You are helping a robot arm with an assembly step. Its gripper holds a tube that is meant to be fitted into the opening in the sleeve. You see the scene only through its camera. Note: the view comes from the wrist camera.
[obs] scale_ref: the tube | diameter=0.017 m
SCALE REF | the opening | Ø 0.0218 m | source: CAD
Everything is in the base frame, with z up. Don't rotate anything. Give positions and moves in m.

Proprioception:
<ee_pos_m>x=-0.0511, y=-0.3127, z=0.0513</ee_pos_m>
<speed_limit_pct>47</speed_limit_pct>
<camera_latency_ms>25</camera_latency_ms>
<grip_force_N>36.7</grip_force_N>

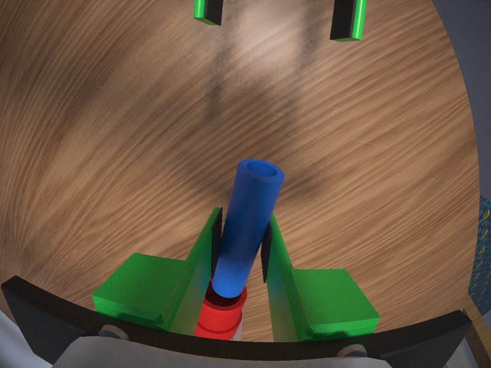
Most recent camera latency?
25 ms
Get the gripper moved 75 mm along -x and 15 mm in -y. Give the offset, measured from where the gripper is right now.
x=-0.0750, y=-0.0150, z=0.0000
